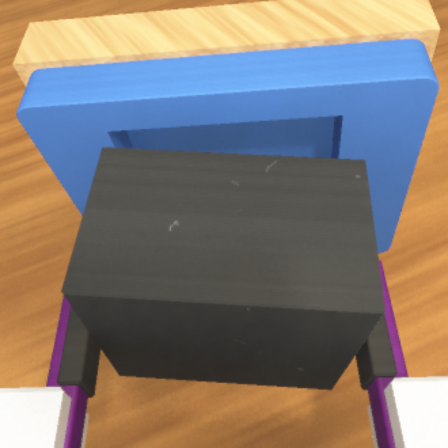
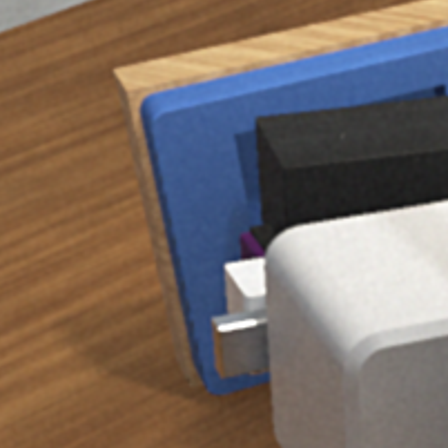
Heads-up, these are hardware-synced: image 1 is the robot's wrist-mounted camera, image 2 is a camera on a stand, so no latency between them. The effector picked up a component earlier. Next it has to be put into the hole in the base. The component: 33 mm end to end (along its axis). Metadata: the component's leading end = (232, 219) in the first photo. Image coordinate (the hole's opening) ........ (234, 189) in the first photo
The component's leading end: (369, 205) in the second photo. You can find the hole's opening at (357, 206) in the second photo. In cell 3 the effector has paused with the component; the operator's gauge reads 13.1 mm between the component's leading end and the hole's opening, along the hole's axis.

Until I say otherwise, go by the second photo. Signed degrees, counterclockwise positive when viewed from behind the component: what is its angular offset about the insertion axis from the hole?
-6.2
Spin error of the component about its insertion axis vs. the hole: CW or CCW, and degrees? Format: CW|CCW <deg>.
CW 6.2
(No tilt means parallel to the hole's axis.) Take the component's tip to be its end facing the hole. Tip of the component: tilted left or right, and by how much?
Right by 3.3°
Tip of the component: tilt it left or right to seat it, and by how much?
Left by 3.3°
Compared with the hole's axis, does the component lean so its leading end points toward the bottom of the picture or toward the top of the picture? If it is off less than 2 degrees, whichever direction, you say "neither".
neither
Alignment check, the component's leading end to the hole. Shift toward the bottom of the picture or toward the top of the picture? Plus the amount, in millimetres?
Down, 6.1 mm
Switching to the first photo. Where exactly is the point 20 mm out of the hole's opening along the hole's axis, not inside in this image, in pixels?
(234, 254)
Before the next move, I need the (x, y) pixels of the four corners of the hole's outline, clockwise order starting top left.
(107, 131), (343, 115), (331, 233), (158, 241)
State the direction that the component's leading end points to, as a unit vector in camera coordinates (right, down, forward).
[0.06, -0.78, 0.62]
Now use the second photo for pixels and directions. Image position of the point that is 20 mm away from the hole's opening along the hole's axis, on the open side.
(380, 236)
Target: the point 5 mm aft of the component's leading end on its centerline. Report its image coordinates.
(374, 212)
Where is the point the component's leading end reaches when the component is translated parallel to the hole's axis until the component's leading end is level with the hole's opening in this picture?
(353, 185)
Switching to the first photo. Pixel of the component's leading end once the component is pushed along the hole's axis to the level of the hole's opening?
(232, 177)
